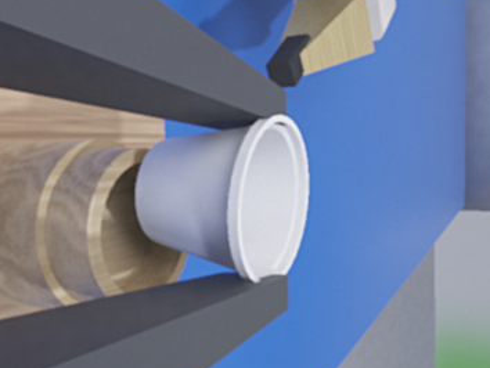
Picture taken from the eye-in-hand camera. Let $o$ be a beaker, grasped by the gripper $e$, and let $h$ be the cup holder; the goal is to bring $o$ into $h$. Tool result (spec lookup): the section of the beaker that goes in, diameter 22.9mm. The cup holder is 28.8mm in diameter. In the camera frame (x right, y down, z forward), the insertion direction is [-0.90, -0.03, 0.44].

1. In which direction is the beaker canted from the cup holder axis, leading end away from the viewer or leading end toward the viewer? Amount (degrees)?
2° toward

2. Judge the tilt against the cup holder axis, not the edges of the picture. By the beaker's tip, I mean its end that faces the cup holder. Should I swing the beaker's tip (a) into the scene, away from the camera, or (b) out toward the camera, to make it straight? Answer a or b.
a

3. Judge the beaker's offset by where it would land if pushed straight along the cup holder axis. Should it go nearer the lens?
Yes

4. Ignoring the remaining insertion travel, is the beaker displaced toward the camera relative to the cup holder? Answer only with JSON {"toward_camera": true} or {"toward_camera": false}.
{"toward_camera": false}

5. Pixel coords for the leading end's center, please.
(168, 191)

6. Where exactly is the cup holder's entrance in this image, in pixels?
(147, 229)

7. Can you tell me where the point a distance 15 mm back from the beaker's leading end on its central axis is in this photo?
(228, 197)

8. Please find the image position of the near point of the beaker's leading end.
(135, 188)

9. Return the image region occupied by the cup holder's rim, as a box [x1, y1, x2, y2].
[100, 162, 185, 296]

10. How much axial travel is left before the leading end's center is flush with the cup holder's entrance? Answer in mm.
2.2 mm

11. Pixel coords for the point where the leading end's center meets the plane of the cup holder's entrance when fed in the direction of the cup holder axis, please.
(160, 190)

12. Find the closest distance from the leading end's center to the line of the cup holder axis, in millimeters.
9.3
